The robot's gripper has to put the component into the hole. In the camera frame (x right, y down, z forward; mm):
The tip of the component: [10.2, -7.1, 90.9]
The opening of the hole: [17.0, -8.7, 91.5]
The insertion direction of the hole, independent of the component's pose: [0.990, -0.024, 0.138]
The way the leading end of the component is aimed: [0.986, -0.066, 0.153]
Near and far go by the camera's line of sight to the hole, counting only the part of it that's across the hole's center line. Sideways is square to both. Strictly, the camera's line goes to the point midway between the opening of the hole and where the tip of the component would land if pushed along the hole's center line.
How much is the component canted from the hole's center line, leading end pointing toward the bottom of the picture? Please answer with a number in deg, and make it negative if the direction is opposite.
-2

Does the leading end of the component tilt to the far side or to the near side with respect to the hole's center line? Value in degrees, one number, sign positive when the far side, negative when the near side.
1

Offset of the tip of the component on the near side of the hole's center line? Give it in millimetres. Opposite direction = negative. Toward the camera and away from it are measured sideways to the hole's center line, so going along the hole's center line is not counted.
0

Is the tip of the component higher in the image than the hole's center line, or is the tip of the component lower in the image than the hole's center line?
Lower
